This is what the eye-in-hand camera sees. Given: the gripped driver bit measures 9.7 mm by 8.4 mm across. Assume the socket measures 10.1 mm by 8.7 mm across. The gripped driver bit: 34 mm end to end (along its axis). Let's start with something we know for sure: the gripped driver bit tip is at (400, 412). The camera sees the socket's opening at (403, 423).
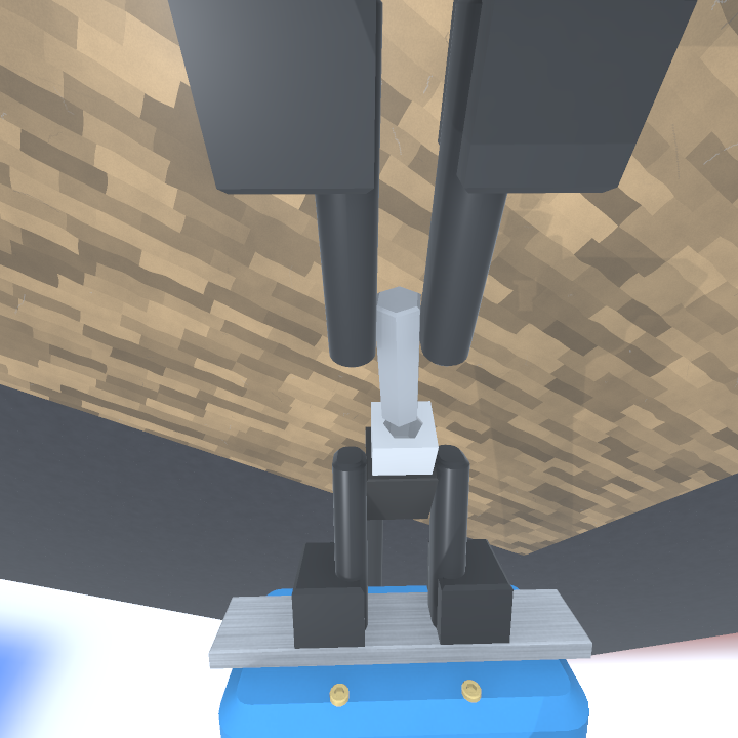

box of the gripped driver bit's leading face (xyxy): [385, 400, 415, 425]
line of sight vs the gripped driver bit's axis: 38 degrees
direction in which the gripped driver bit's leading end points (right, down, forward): [0.07, 0.70, 0.71]
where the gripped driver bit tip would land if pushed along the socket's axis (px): (399, 417)
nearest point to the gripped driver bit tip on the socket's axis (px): (403, 418)
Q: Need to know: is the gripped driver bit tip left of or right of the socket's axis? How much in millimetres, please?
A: left, 1.1 mm
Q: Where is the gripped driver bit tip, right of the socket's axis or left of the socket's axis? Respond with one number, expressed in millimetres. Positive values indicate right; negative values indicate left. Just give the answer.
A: -1.1
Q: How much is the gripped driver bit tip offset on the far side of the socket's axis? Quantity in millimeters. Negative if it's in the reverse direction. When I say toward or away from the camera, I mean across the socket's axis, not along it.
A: 1.7
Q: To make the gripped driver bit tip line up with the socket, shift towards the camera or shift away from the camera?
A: towards
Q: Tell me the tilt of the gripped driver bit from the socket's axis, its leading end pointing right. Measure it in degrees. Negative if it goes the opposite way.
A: 4
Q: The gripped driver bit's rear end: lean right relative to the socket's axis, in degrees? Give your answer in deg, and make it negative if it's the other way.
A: -4
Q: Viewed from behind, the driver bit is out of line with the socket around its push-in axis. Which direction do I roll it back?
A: Clockwise
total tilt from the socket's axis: 4 degrees
